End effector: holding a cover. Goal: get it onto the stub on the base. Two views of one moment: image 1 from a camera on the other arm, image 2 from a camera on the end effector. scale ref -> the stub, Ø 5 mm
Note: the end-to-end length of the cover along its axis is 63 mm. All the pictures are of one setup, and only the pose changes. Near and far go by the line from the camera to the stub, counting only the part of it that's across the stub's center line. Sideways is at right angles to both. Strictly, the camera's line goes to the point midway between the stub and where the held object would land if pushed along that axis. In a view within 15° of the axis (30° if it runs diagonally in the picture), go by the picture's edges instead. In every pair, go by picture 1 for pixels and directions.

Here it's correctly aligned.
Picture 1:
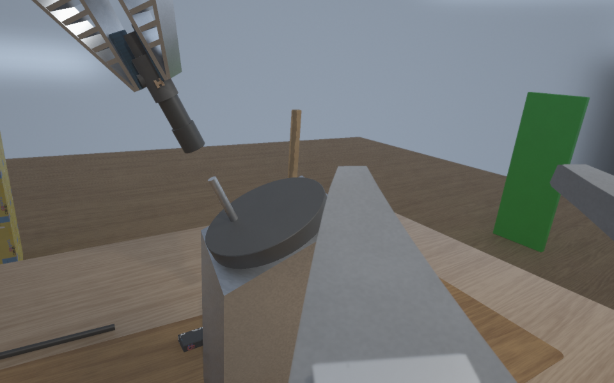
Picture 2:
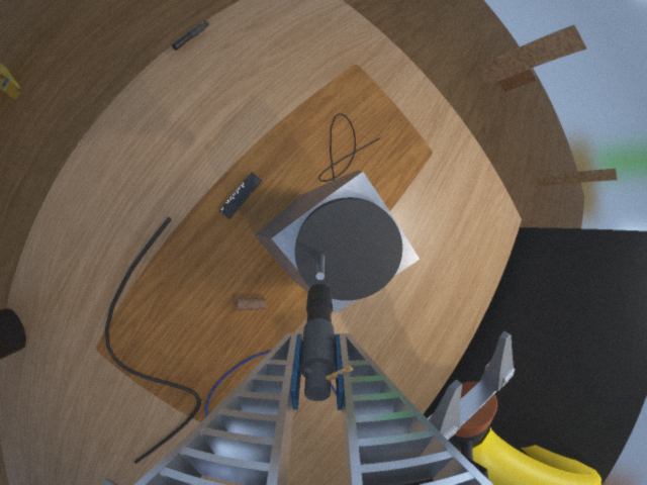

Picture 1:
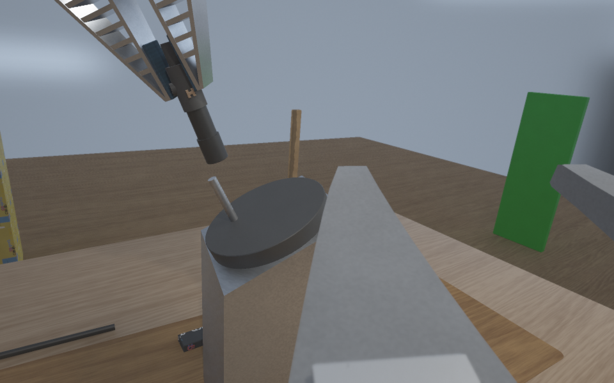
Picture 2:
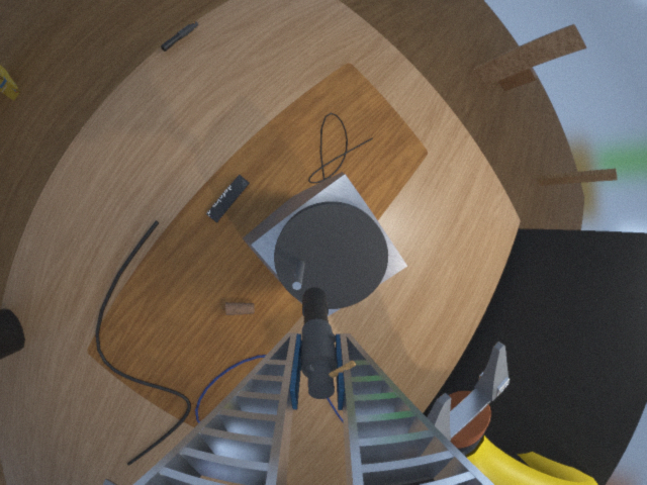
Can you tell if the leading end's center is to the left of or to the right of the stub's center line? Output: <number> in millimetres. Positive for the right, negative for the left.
7.8
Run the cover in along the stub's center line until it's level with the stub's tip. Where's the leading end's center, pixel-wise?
(226, 175)
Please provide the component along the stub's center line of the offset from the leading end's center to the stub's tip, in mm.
10.8
